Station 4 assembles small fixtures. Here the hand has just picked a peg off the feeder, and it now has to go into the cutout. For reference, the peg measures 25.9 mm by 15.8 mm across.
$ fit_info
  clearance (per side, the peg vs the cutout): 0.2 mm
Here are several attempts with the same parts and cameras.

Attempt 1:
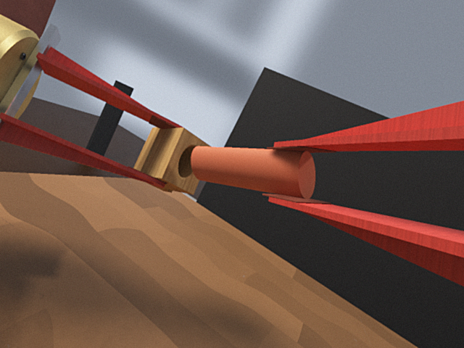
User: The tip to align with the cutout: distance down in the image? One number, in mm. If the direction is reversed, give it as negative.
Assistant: -0.7
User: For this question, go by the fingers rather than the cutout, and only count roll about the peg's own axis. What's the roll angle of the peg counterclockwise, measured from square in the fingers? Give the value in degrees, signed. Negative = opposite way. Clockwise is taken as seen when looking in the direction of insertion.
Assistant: 18
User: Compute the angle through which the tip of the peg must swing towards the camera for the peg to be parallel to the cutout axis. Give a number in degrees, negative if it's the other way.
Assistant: 0
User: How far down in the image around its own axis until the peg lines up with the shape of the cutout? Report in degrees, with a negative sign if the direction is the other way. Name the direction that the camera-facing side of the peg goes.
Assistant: -40
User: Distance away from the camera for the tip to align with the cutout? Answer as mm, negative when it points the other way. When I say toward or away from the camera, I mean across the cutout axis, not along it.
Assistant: -2.1
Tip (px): [199, 163]
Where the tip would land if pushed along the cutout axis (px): [191, 162]
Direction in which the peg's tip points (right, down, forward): [-0.68, -0.09, 0.73]
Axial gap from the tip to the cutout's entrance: 11.0 mm

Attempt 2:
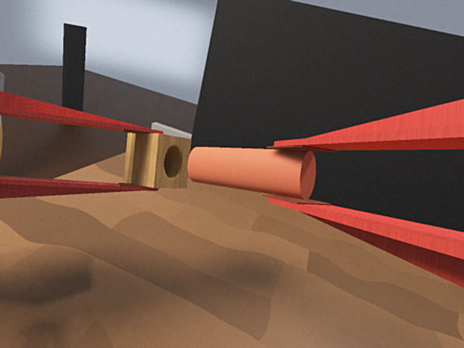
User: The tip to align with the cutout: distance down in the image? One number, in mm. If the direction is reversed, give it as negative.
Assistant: 0.0
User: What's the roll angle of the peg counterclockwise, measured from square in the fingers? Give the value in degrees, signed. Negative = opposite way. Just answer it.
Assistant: 0
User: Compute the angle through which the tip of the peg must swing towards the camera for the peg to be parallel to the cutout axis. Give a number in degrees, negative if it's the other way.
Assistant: 0
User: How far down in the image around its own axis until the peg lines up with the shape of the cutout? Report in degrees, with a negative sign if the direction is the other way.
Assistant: 0
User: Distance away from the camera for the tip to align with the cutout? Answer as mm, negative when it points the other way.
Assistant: 0.0
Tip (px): [196, 164]
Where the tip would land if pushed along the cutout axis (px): [173, 162]
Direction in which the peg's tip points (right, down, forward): [-0.71, -0.08, 0.70]
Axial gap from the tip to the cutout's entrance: 28.7 mm

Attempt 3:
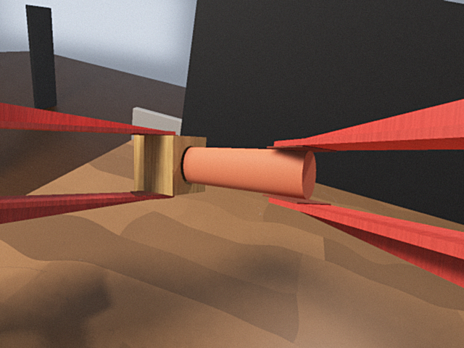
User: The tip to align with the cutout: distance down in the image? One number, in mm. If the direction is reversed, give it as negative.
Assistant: 0.1
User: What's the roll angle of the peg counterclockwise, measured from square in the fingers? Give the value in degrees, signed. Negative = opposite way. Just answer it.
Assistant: 5
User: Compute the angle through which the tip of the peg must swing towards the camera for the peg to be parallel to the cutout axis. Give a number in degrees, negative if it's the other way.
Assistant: 0
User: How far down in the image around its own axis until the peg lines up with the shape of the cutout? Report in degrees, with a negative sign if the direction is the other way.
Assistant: 0
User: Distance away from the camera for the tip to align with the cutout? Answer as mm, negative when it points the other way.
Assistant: -0.1
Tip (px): [191, 165]
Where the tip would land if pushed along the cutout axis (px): [190, 165]
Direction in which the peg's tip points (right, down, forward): [-0.75, -0.07, 0.66]
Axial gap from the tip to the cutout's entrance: 1.9 mm

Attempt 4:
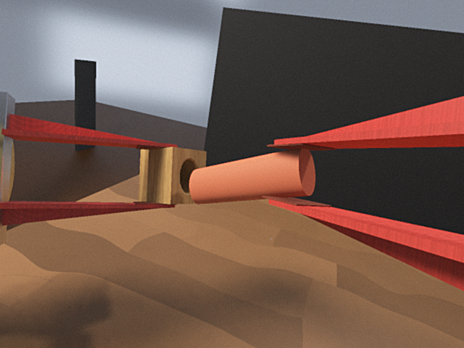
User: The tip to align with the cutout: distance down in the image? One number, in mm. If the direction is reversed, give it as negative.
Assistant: -7.6
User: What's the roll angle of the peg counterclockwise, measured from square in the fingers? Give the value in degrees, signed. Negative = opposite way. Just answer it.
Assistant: 0
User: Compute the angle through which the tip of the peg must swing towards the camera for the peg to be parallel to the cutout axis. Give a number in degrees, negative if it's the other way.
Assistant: -1
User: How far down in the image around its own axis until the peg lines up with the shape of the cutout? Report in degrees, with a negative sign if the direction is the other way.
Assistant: 0
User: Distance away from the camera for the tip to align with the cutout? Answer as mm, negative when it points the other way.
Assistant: -0.3
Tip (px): [197, 186]
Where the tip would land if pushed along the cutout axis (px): [189, 186]
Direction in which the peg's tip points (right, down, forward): [-0.70, 0.12, 0.71]
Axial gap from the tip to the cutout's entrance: 10.6 mm

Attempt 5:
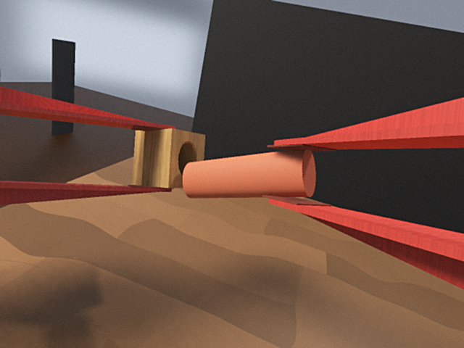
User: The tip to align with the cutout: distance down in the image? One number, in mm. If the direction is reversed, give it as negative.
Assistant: -14.8
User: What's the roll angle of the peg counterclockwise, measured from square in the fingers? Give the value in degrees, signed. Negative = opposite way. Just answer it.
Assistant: 0
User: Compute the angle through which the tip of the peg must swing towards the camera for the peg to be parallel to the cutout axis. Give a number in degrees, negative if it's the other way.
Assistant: -2
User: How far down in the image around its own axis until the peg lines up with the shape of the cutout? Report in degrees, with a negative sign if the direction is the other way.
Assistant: 0
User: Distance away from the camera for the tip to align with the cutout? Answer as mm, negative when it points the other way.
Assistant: 0.9
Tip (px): [190, 180]
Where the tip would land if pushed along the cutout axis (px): [186, 180]
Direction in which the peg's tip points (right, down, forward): [-0.76, 0.06, 0.65]
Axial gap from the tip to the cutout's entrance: 5.4 mm

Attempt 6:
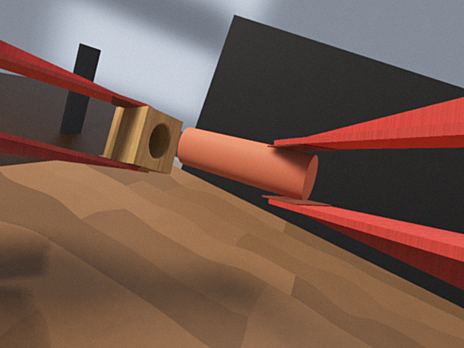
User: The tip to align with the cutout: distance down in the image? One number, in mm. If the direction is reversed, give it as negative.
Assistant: -2.5
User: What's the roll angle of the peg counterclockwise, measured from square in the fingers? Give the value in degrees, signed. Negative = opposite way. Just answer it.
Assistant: 1
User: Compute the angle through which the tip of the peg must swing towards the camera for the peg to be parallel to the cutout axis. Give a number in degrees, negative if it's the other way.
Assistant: -8
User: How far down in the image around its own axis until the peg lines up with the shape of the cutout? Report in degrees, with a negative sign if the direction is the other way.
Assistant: -10
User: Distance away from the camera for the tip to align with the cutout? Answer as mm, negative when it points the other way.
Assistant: -8.1
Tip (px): [186, 145]
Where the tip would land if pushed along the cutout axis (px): [169, 145]
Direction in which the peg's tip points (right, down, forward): [-0.80, -0.24, 0.56]
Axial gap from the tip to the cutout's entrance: 20.6 mm
